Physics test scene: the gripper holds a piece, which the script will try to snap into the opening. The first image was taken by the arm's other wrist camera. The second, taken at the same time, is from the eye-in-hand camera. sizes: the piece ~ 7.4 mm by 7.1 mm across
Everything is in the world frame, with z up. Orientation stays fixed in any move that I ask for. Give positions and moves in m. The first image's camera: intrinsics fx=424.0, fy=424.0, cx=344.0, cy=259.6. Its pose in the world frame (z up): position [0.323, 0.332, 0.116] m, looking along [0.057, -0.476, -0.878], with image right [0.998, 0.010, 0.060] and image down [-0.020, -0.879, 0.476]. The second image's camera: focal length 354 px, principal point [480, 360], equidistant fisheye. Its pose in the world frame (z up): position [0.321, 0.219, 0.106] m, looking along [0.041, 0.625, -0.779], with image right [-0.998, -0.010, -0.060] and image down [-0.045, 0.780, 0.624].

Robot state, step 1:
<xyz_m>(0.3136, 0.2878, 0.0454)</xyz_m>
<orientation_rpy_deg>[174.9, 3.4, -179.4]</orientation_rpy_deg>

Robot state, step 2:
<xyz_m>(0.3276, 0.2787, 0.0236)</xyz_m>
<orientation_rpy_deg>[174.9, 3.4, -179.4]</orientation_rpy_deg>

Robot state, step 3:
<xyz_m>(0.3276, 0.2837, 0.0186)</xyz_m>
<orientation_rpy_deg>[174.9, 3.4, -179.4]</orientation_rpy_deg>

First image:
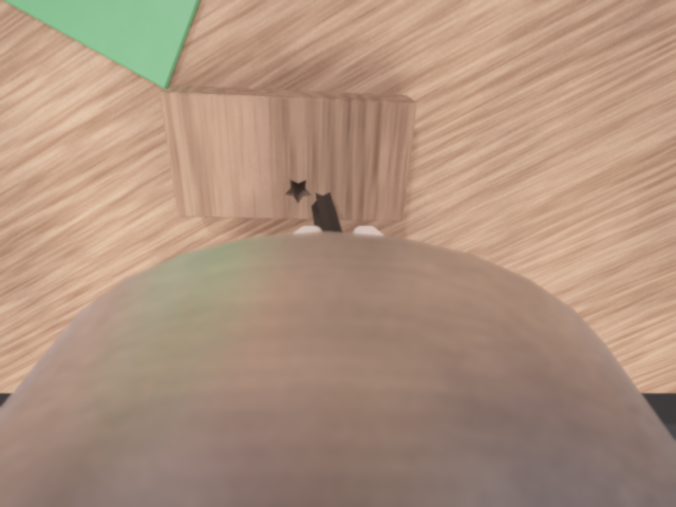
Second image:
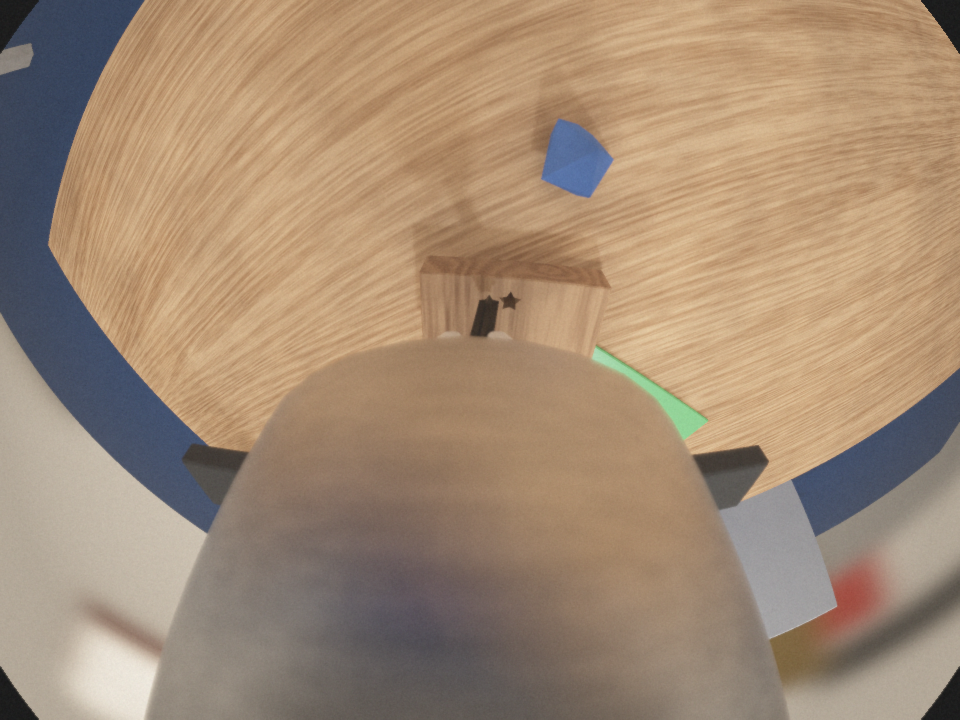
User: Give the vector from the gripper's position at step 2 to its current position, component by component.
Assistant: (0.0000, 0.0050, -0.0050)

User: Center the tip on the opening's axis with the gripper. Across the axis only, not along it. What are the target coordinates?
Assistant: (0.3198, 0.2856, 0.0186)
